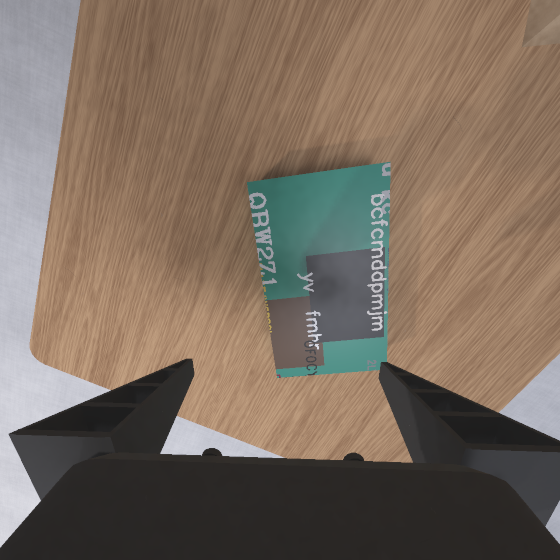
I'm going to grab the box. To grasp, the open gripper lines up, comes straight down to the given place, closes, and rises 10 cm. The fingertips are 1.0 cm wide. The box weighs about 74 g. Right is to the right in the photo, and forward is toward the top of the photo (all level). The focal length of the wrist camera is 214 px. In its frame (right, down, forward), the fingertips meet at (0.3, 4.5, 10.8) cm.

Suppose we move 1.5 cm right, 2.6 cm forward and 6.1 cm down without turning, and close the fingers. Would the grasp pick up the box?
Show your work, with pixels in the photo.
Open fingertips: (244, 282) and (371, 283)
Their height above the table: 1.3 cm
Way in: a finger hits the box at (381, 280).
Answer: No.

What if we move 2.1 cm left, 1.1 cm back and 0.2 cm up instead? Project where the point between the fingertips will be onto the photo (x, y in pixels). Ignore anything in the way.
(243, 387)

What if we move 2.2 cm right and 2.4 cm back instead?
(326, 406)
